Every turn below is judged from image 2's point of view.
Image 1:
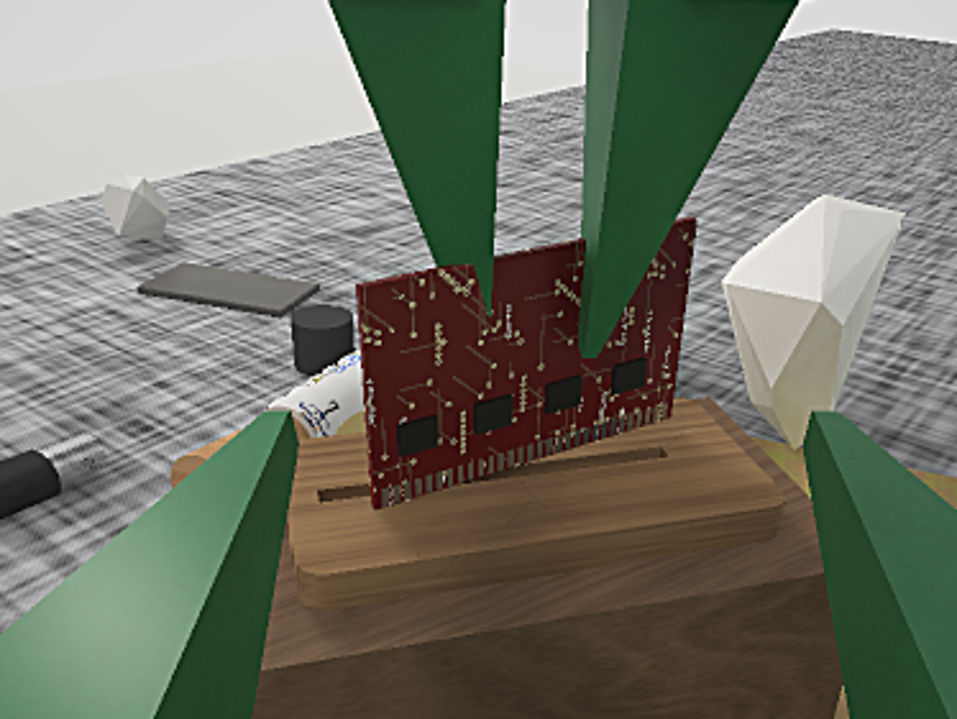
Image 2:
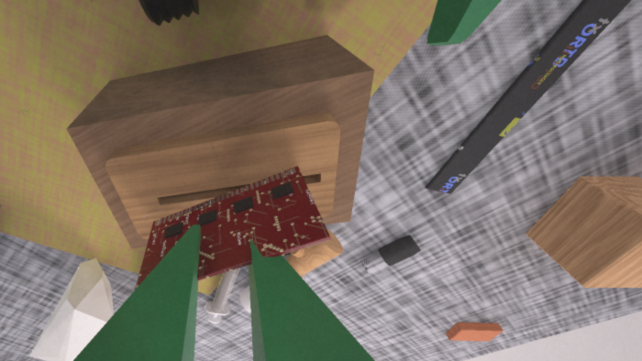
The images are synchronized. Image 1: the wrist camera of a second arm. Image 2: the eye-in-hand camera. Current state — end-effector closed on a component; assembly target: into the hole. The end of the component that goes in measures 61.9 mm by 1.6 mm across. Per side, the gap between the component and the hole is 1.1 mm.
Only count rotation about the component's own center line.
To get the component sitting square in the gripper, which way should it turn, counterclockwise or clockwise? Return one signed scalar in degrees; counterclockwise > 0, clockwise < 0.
-24
